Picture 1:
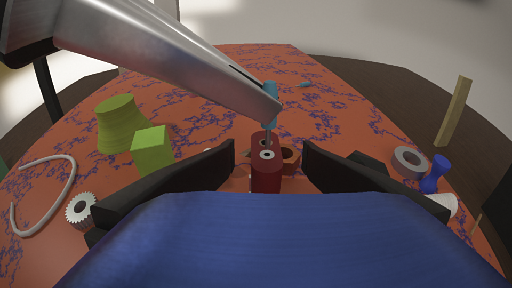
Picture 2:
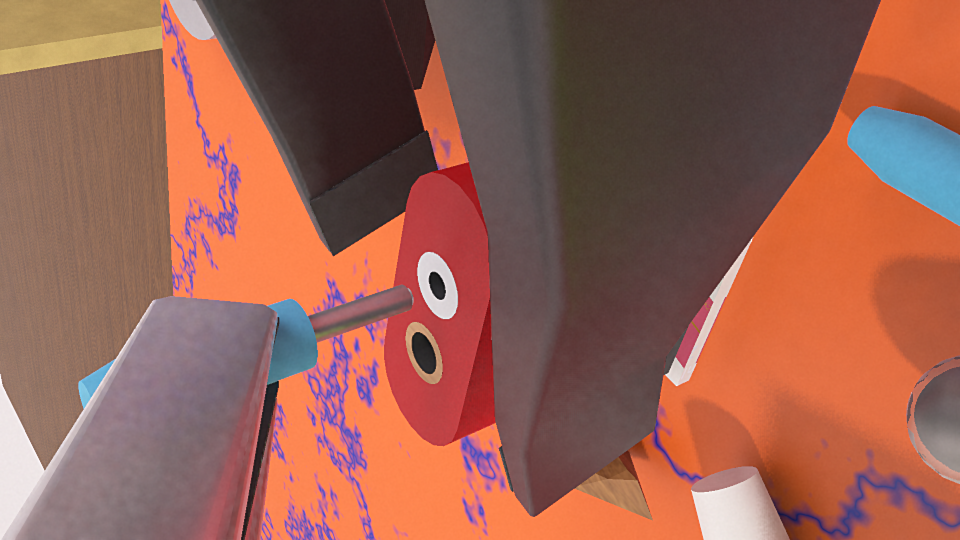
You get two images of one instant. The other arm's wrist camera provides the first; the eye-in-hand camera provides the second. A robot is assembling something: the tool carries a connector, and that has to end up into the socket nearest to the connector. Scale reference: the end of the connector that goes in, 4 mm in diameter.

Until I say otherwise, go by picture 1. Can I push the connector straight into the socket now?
Yes. It's lined up and straight, so guide it straight in.
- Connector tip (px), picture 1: [267, 148]
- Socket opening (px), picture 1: [267, 154]
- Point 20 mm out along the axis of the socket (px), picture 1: [268, 130]
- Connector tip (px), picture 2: [408, 296]
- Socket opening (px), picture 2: [437, 285]
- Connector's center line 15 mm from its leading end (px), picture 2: [318, 327]
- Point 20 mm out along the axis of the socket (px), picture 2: [319, 326]
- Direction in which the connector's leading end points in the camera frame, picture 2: [0.80, -0.28, 0.53]
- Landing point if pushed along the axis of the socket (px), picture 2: [436, 286]
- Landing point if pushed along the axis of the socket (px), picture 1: [267, 154]

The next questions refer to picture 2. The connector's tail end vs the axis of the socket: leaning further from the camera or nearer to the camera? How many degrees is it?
0°
